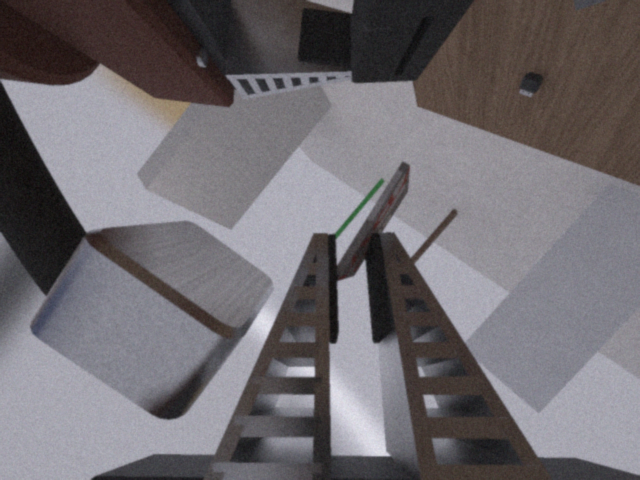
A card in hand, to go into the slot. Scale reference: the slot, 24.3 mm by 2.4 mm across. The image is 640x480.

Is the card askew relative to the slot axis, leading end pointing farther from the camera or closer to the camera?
Farther
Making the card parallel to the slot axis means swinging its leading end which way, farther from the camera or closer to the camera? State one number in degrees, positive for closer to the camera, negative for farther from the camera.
+12
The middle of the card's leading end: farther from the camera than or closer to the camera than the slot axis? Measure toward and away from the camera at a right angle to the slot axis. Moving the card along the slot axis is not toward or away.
Farther
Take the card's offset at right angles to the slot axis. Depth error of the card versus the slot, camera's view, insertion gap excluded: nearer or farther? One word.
farther
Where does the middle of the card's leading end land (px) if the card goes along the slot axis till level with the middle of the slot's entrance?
[406, 55]
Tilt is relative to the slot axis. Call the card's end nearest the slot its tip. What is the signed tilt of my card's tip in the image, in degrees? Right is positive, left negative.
31°
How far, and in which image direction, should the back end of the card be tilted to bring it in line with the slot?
31° to the right
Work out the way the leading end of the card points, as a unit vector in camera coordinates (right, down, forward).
[0.52, -0.85, -0.09]
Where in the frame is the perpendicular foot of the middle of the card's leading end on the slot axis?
[410, 177]
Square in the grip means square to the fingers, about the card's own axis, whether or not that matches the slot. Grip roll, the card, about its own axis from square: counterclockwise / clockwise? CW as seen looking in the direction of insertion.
Counterclockwise
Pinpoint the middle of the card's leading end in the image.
[405, 178]
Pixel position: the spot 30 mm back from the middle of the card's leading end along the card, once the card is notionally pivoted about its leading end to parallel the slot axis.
[405, 285]
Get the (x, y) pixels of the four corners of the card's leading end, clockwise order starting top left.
[402, 161], [410, 165], [408, 191], [402, 188]
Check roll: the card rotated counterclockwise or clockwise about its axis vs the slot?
Counterclockwise
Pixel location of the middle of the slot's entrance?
[410, 51]
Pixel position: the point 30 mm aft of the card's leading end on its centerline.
[347, 270]
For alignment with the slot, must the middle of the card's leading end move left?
No
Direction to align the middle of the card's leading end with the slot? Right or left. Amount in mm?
Right, 1 mm
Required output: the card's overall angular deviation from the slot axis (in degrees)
33°
